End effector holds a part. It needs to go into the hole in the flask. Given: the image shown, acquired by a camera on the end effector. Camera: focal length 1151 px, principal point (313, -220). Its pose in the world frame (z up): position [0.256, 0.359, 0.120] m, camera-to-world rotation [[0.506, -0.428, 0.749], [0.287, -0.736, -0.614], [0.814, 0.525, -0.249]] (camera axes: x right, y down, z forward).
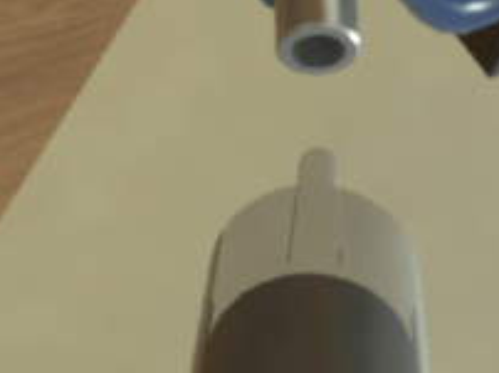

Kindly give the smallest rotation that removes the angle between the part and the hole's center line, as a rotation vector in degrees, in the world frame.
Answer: [14, 12, 21]
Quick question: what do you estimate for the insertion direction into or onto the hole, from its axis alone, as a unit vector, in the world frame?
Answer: [0.83, 0.00, -0.56]
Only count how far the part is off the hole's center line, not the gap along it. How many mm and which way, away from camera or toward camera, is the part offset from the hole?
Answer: 3.0 mm away from the camera.
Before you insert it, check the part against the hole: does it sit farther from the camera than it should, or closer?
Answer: Farther
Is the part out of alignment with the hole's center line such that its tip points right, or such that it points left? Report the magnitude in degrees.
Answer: Right, 3°
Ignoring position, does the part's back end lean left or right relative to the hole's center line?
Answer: Left
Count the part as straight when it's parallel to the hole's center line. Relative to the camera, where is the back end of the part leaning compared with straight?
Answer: Toward the camera
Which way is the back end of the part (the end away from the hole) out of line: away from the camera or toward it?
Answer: Toward it
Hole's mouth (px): (318, 51)
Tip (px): (318, 164)
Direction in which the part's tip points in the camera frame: [0.03, -0.22, 0.98]
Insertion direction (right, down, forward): [-0.04, -0.65, 0.76]
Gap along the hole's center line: 12.8 mm
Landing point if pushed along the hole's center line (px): (313, 67)
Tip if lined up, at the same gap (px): (323, 149)
